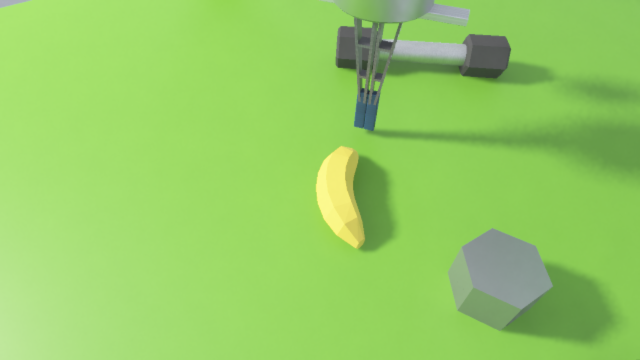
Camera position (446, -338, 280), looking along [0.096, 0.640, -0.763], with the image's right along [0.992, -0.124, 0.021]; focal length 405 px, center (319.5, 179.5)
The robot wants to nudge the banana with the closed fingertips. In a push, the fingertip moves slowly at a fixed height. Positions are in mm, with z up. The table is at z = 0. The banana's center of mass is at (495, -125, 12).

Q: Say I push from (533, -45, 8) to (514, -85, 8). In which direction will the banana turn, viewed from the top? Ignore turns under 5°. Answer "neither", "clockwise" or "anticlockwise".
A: neither

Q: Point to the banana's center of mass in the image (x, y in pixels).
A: (339, 188)
